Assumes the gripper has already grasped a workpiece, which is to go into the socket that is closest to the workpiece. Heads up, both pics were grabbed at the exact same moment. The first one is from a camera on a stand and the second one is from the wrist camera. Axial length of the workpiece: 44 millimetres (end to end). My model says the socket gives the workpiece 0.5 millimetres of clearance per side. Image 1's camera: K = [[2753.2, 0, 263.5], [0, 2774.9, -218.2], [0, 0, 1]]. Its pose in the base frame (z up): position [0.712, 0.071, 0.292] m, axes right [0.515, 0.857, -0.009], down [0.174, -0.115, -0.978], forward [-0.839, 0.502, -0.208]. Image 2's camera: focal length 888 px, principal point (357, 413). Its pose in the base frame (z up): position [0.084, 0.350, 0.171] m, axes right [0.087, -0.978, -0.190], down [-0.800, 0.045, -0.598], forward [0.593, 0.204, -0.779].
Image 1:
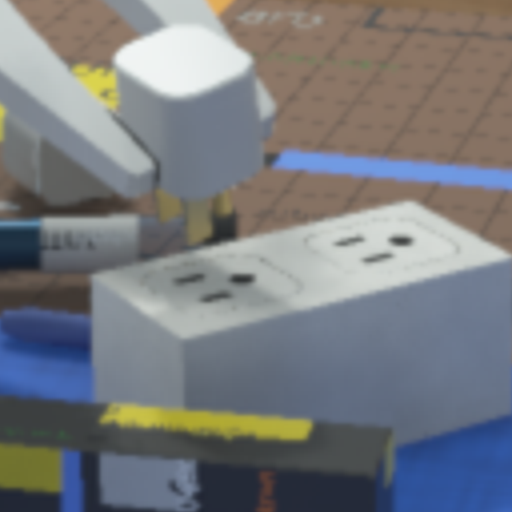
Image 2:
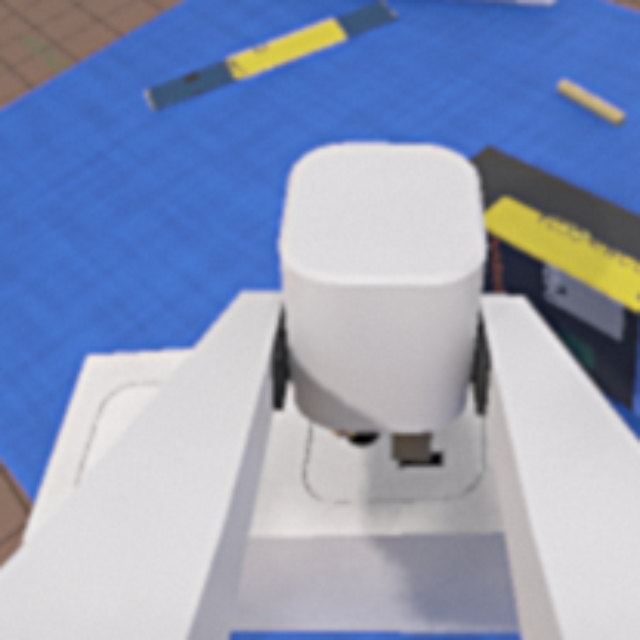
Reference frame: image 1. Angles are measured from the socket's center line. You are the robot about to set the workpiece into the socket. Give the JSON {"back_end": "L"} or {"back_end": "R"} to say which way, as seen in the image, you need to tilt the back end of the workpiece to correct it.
{"back_end": "R"}
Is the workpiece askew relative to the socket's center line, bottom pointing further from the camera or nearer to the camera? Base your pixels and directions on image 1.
further
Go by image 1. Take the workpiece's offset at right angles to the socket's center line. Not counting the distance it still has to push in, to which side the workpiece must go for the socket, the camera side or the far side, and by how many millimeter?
To the camera side, 7.7 mm.
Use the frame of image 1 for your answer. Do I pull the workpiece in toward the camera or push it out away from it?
Pull it in toward the camera, 7.7 mm.
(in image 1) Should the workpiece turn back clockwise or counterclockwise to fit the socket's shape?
clockwise
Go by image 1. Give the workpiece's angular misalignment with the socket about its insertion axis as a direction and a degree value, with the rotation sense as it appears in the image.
anticlockwise 4 deg
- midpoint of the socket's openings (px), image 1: (221, 283)
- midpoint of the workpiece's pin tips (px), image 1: (202, 221)
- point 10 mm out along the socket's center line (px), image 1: (220, 243)
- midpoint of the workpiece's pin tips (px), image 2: (379, 429)
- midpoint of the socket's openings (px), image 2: (394, 431)
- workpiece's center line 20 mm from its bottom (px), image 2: (380, 340)
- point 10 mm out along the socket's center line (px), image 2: (385, 398)
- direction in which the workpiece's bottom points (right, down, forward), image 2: [0.00, 0.69, 0.73]
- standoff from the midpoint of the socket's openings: 12.8 mm
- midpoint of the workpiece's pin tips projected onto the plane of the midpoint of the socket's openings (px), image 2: (391, 471)
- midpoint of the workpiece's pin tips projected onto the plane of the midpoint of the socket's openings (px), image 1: (203, 271)
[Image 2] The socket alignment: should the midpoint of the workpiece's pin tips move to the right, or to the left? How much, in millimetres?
right, 2.5 mm
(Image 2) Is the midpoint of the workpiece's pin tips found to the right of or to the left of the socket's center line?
left
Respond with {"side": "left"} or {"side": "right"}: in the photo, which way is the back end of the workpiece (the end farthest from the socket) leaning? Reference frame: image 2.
{"side": "right"}
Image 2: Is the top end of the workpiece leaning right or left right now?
Right
